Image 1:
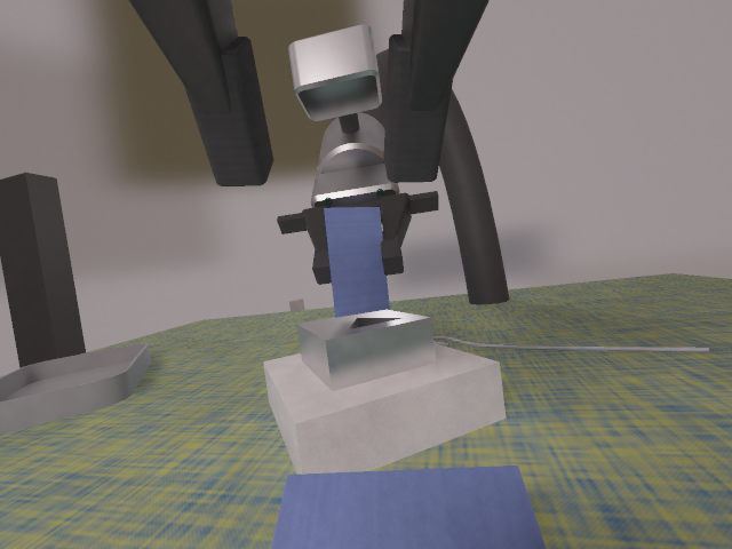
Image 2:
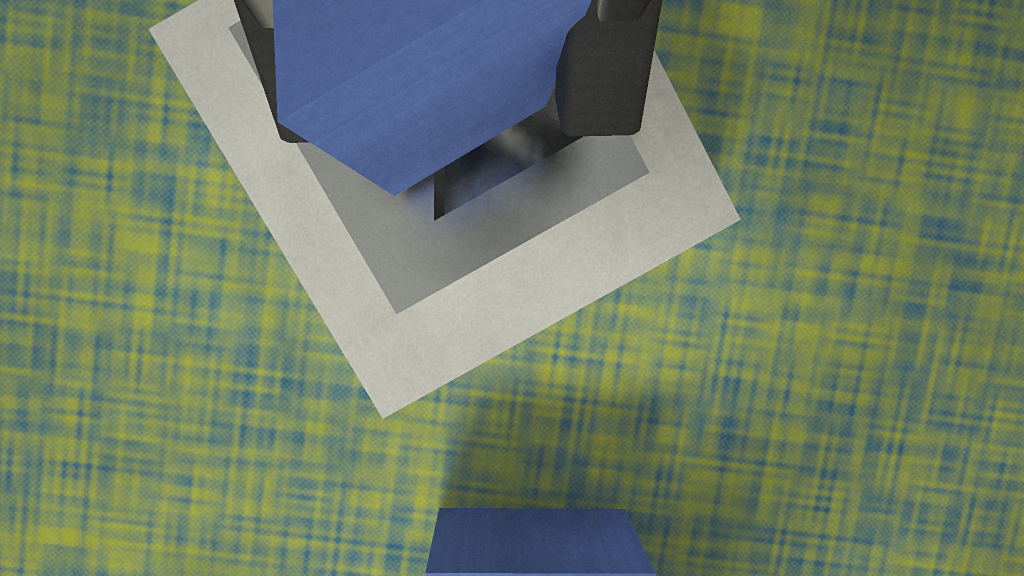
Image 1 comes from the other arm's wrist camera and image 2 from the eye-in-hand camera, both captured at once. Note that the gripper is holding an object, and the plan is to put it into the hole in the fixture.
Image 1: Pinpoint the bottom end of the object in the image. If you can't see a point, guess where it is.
(356, 312)
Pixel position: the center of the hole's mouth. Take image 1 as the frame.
(370, 321)
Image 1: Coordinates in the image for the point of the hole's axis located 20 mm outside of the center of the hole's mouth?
(365, 285)
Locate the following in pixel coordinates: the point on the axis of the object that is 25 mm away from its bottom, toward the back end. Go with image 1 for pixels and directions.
(352, 267)
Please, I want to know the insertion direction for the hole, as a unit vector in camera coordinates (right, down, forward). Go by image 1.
[0.13, 0.99, 0.04]
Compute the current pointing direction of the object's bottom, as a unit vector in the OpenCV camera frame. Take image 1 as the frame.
[0.10, 0.99, 0.02]
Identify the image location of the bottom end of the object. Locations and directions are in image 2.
(443, 106)
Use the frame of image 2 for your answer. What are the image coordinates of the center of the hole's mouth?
(484, 134)
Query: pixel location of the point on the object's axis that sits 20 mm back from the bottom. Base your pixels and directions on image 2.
(433, 69)
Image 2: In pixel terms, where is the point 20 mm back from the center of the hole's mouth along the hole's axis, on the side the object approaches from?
(481, 110)
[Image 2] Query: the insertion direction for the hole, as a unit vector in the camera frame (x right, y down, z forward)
[-0.03, -0.09, 1.00]
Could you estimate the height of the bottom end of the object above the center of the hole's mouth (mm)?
5.4 mm
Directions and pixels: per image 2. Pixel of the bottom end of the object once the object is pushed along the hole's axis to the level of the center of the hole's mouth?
(446, 113)
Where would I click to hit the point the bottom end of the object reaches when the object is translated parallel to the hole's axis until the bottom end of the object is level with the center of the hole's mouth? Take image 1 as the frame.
(358, 321)
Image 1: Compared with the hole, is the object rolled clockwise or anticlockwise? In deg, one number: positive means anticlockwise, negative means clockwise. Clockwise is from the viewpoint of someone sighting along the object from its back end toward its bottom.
+1.5
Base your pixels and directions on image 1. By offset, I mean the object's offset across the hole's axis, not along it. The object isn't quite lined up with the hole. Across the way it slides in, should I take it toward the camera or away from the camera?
toward
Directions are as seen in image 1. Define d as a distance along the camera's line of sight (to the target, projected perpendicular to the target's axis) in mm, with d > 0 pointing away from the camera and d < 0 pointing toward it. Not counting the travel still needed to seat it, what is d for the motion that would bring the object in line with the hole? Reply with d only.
-5.0
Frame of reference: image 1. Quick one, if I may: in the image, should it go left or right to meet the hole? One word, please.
right
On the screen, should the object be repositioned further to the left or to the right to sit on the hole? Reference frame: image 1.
It should be repositioned further to the right.
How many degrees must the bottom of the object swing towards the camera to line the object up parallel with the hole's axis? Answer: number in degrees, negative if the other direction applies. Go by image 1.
-1.1
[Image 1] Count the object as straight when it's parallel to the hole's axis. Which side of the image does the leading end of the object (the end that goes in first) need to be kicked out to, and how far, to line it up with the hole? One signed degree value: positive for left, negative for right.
-1.7°
